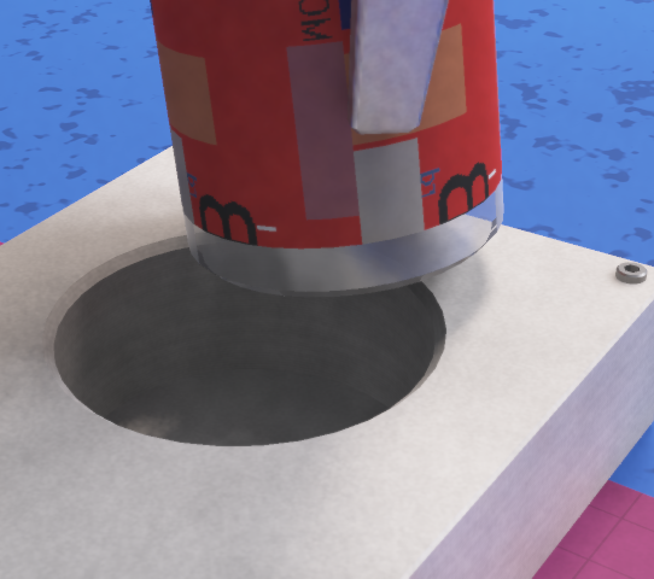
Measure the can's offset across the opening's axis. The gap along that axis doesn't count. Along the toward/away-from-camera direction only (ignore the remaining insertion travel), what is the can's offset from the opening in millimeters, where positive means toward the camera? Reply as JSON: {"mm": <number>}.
{"mm": -19.9}

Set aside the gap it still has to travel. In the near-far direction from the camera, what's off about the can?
It's too far from the camera.

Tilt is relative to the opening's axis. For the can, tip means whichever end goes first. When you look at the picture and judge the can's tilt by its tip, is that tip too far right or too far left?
The tip is too far right.

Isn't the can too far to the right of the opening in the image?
Yes

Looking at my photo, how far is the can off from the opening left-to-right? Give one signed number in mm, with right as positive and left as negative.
+16.7 mm

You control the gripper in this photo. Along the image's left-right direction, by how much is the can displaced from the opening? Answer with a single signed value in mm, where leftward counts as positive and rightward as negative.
-16.7 mm

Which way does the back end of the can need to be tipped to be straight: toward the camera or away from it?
The back end needs to be tipped toward the camera.

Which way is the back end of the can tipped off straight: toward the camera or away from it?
The back end is tipped away from the camera.

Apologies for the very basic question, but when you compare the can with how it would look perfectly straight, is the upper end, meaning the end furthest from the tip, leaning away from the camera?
Yes
